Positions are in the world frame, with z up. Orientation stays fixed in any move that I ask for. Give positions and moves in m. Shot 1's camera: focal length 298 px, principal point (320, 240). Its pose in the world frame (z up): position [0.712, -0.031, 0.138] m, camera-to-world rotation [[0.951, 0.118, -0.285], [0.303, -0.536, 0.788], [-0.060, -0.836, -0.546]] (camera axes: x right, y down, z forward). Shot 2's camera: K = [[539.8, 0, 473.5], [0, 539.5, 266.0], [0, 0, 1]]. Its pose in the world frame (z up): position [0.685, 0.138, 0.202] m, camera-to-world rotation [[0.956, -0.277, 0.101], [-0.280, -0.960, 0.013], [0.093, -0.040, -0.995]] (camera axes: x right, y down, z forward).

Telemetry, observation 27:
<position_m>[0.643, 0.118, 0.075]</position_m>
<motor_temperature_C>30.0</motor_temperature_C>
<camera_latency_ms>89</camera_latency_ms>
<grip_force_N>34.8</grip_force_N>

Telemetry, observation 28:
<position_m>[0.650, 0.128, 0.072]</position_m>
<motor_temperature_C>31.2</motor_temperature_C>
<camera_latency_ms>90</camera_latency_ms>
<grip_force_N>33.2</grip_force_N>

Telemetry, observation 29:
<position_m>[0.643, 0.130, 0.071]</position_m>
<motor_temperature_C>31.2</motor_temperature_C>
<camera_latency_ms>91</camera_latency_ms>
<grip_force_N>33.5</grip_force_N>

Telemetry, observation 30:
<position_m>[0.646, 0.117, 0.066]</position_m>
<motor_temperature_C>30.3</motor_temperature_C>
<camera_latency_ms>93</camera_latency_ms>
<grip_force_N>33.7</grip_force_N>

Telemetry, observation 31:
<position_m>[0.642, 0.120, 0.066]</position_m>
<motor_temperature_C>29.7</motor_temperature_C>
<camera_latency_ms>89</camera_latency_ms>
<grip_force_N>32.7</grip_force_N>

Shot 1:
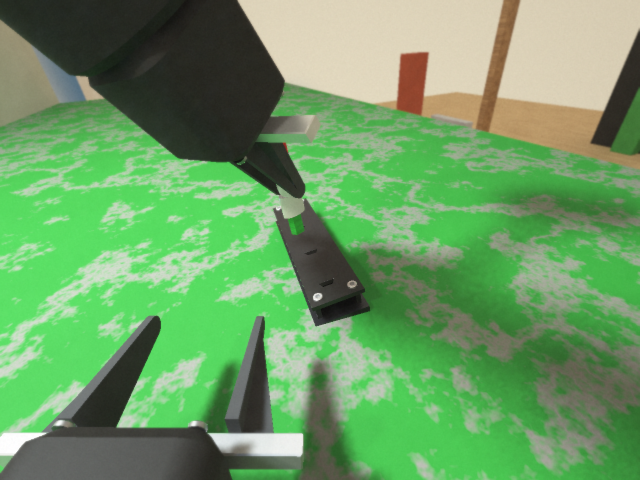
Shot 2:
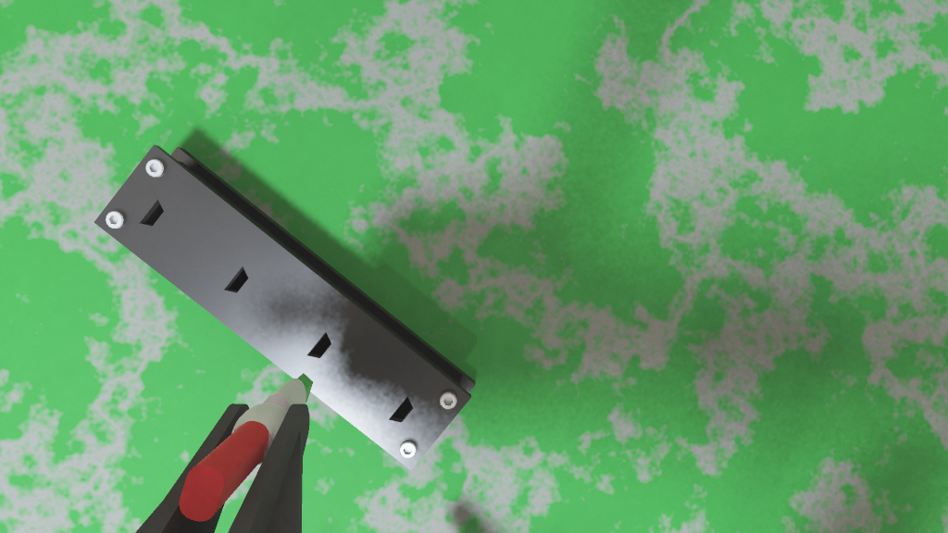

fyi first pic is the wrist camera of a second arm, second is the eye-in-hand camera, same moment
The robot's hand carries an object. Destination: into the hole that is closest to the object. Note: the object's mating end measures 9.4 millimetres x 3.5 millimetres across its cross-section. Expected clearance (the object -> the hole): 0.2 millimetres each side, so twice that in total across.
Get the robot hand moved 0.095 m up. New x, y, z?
[0.642, 0.120, 0.161]
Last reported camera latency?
89 ms
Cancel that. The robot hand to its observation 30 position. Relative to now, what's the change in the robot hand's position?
[0.004, -0.003, 0.000]
